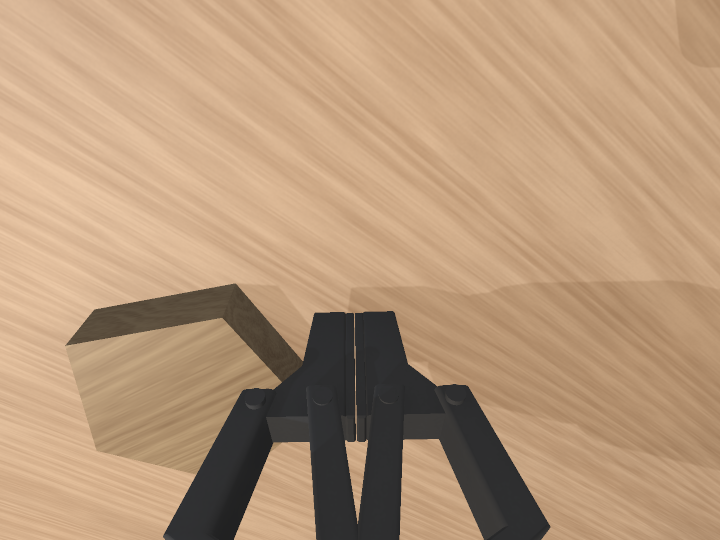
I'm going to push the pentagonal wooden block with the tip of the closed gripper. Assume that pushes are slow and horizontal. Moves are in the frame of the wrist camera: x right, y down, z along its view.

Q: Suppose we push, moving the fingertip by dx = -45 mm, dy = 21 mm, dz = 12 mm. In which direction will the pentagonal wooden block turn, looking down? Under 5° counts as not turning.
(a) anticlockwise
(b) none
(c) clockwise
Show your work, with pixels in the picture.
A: The push goes from (354, 325) to (211, 388).
In the picture, it goes mostly left.
The center of mass is at (196, 388). Projected to the push's height, it's at (192, 398).
The push's line passes through the center of mass.
Pushing left, through the center of mass, slides it with almost no turn.
Answer: b
